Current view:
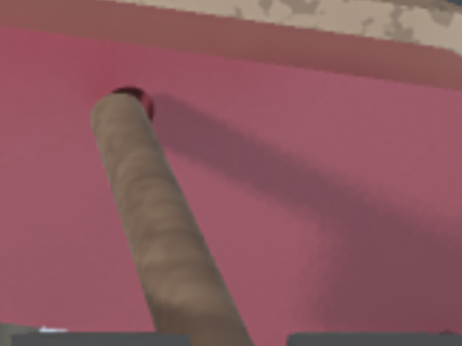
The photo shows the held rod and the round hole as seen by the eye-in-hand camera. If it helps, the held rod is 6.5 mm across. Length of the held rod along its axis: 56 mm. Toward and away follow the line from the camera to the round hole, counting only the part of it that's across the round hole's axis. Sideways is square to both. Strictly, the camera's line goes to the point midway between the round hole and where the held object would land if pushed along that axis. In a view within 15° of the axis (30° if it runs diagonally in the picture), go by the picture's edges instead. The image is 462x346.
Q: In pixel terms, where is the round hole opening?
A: (128, 111)
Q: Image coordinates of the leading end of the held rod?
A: (117, 117)
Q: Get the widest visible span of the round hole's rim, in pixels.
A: 53
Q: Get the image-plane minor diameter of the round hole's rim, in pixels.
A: 49
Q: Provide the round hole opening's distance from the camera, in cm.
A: 8.9 cm
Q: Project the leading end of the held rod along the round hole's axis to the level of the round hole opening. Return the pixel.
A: (108, 98)
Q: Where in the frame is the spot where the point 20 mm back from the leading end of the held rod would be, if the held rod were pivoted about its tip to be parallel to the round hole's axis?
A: (163, 213)
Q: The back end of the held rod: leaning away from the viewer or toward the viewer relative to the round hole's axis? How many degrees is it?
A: 7 degrees away
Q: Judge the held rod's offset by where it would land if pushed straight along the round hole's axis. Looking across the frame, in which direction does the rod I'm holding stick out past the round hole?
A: To the left.
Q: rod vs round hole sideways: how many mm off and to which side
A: 1.5 mm, left
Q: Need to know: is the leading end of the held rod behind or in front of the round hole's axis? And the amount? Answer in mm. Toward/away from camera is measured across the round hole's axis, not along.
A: 2.7 mm in front
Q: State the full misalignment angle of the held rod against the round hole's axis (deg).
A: 8
